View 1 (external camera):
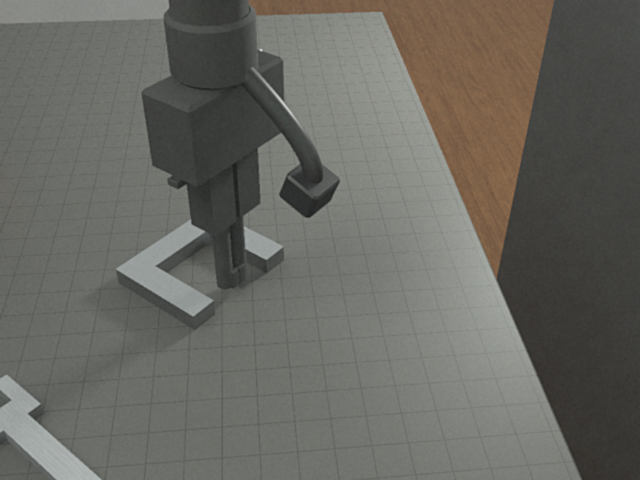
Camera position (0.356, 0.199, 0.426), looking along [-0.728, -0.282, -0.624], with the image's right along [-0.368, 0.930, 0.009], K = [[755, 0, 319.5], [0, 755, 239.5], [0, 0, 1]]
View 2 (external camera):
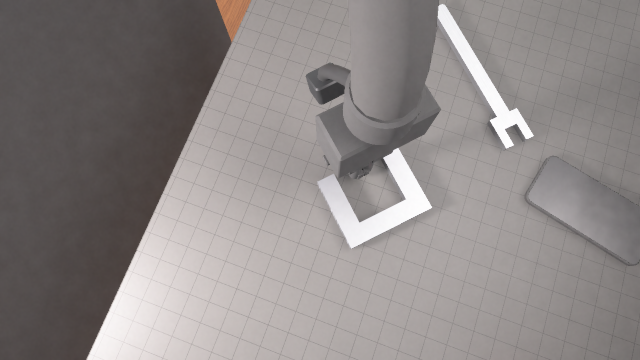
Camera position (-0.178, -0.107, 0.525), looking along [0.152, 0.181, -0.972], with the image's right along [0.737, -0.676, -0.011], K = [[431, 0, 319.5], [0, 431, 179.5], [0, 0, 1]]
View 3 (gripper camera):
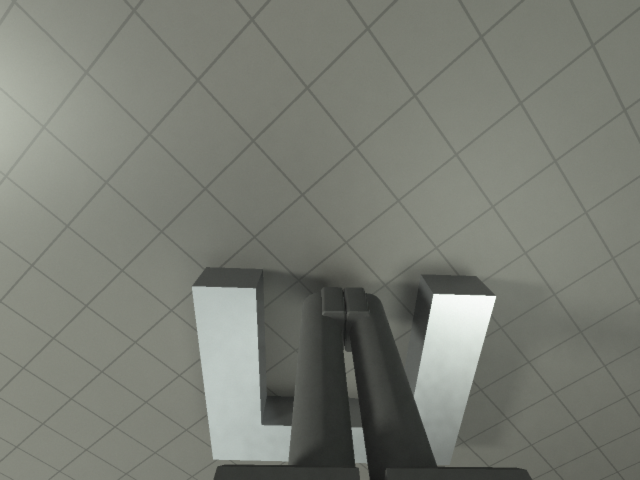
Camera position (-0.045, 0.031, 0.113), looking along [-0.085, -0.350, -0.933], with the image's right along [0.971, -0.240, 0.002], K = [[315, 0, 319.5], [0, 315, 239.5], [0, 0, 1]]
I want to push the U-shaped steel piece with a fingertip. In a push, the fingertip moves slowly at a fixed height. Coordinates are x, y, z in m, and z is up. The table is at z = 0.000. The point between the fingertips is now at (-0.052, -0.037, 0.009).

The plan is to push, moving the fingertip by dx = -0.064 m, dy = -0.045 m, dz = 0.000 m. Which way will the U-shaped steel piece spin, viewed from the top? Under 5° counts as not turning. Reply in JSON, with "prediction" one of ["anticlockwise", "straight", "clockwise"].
{"prediction": "anticlockwise"}
